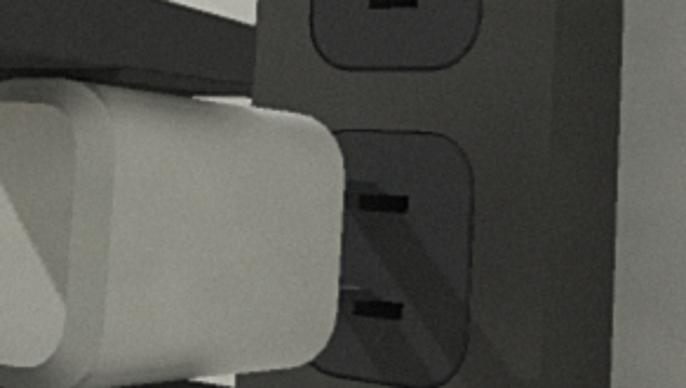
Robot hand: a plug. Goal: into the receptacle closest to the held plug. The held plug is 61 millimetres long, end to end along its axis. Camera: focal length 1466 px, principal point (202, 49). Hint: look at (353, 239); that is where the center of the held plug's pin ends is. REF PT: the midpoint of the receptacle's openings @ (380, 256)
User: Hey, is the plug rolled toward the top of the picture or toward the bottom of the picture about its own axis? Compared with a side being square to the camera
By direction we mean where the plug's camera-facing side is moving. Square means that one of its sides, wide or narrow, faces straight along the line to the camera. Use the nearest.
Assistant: down
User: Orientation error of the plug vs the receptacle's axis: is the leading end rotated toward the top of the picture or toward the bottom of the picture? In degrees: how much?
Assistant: 0.2° down
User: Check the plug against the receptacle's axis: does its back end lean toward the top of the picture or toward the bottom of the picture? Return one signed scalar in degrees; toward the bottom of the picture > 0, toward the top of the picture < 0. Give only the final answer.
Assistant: -0.2
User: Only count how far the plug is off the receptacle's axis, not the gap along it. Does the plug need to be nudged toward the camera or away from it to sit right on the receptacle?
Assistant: Toward it
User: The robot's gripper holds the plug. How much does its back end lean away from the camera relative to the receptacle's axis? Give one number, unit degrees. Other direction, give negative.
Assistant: -2.0
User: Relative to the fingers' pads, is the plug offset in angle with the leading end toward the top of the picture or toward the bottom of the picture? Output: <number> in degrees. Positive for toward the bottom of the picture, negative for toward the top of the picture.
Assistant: 0.6
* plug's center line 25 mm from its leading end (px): (237, 237)
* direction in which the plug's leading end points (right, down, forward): [0.59, 0.11, 0.80]
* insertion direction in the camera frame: [0.61, 0.11, 0.78]
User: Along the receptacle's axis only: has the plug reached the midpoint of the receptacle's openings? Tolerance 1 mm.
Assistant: yes
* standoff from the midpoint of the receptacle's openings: 0.3 mm
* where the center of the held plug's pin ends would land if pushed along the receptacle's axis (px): (354, 239)
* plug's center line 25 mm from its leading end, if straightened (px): (231, 238)
